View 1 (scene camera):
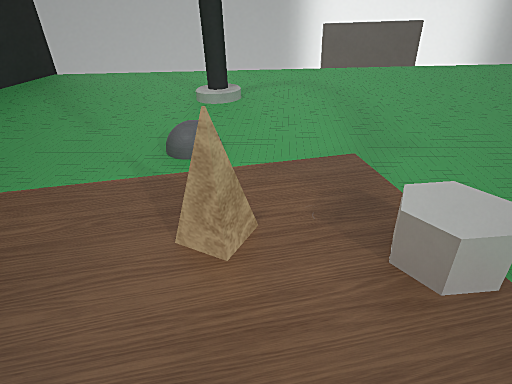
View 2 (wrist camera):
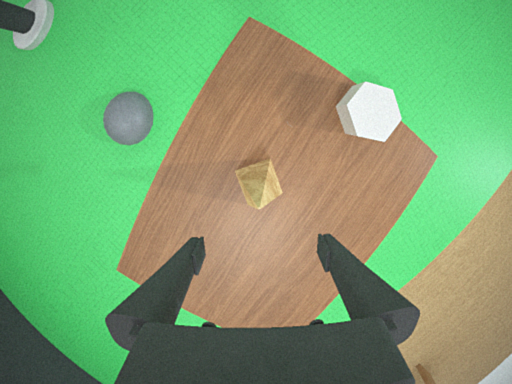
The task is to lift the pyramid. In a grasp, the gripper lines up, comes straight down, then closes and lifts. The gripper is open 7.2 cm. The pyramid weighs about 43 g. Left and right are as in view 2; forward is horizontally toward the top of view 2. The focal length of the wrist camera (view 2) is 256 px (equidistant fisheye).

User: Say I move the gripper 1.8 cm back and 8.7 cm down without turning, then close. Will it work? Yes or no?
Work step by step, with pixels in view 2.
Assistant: Open fingertips: (223, 221) and (297, 219)
Their height above the table: 7.4 cm
Way in: clear.
Between the pads: nothing. They close 0.7 cm to the side of it.
Answer: No

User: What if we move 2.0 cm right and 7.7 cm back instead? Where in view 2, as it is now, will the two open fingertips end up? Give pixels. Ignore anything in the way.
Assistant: (239, 330) and (329, 325)

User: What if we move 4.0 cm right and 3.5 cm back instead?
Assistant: (267, 290) and (364, 283)

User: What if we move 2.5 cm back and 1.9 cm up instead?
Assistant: (203, 295) and (318, 292)

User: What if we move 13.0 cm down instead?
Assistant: (227, 191) and (291, 190)
